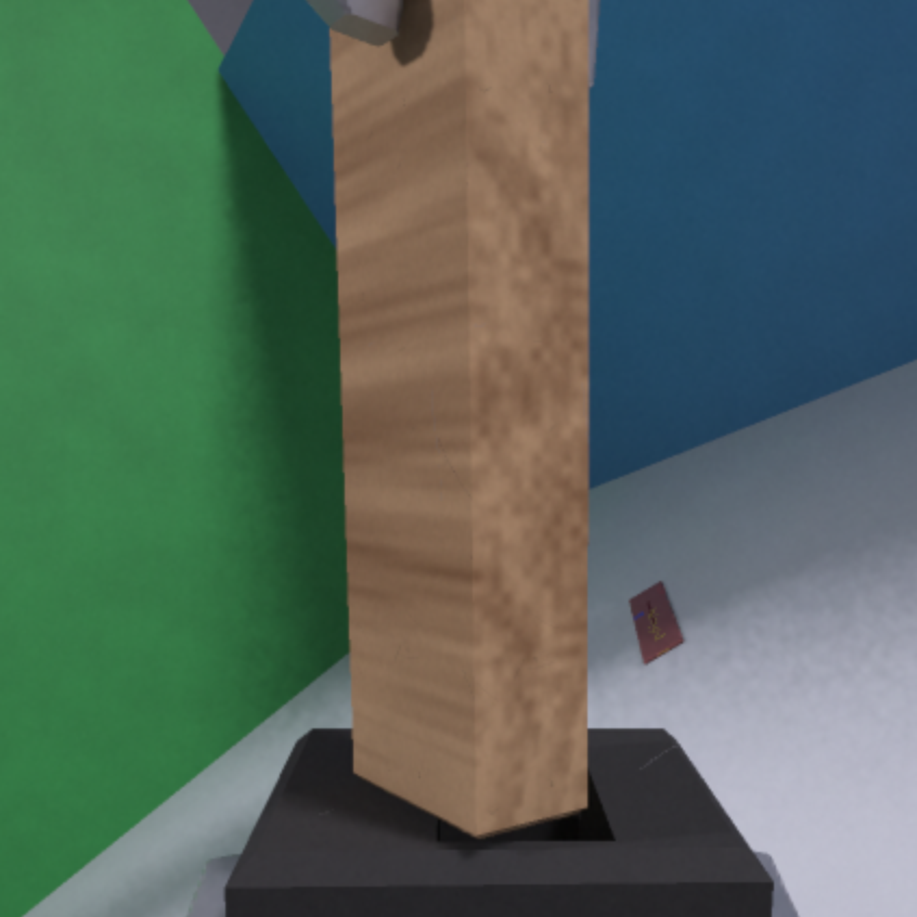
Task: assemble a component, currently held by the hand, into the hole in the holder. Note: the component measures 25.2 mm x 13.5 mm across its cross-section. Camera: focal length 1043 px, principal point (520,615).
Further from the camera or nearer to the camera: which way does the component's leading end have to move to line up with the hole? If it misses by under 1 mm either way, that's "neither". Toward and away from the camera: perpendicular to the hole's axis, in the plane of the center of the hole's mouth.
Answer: Further
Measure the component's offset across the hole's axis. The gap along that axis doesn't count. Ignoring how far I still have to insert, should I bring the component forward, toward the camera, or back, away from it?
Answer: I should bring it back.
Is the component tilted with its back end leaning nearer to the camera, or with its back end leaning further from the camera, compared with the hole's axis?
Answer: Further
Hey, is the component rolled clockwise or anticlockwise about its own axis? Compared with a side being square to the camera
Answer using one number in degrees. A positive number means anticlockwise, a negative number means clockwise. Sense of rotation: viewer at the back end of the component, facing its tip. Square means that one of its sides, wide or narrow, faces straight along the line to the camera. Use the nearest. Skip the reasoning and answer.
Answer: 32.5
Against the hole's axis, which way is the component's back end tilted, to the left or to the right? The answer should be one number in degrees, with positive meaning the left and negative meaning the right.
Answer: 1.4
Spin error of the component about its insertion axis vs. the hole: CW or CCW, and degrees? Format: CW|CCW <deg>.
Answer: CCW 32.3
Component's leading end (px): (464,795)
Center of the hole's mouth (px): (517,789)
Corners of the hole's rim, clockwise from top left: (440,748), (580,748), (615,840), (436,842)
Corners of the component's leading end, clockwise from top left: (362,778), (452,760), (577,813), (478,839)
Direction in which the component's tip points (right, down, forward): [0.01, 0.99, 0.15]
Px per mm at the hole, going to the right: 9.0
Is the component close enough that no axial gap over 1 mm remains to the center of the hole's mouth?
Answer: Yes
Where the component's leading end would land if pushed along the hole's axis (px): (464,801)
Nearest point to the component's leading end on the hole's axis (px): (517,783)
